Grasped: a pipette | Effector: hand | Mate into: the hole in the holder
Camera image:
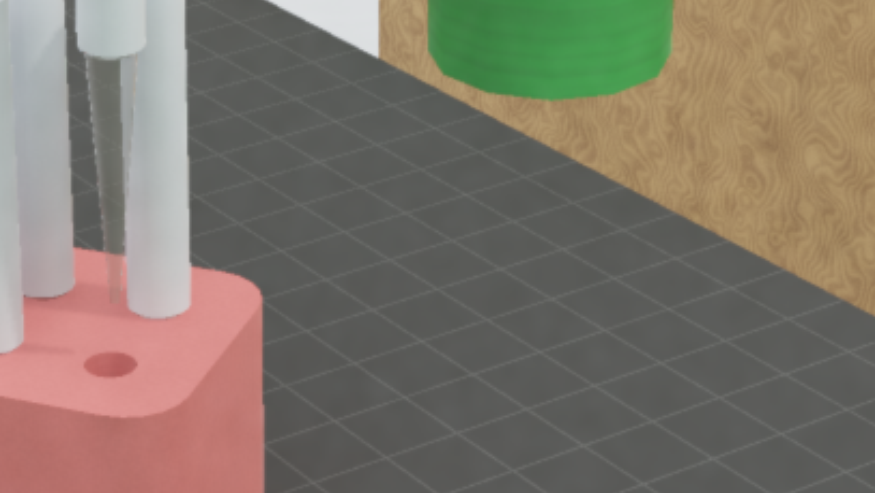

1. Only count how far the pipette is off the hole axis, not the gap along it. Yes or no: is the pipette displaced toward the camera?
No
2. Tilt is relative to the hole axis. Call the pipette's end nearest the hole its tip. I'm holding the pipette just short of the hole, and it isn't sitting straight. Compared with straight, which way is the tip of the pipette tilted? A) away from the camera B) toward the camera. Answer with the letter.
A
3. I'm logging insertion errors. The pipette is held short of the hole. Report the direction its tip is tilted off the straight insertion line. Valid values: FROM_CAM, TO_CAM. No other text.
FROM_CAM
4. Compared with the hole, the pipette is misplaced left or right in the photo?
Right
